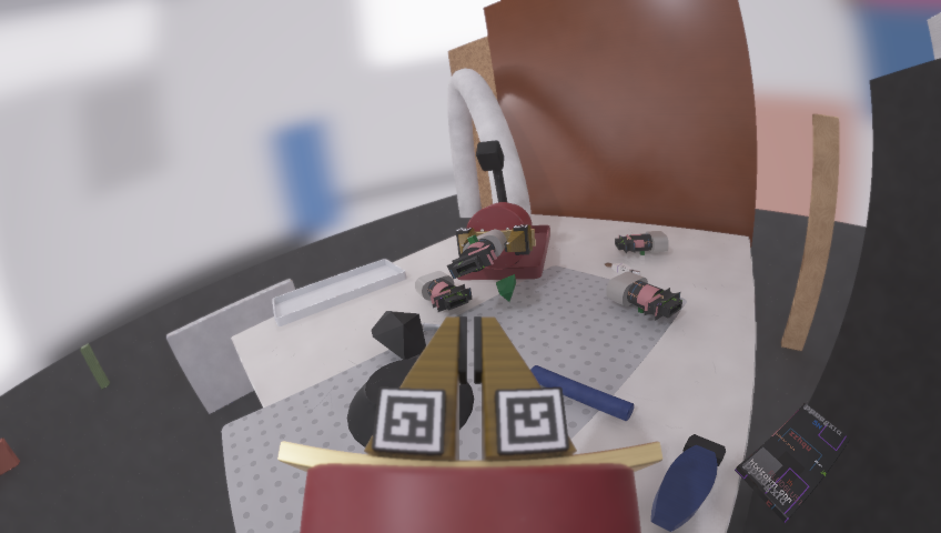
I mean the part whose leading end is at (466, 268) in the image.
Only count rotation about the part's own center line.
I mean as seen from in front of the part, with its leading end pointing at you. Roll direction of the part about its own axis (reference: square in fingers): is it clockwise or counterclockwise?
counterclockwise

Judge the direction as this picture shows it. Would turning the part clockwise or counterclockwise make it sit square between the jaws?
clockwise

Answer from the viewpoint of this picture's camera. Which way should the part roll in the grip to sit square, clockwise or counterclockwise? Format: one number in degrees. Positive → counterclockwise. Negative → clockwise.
-20

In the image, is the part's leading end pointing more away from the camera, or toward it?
toward

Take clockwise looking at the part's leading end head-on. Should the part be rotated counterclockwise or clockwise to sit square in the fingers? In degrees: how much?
20° clockwise
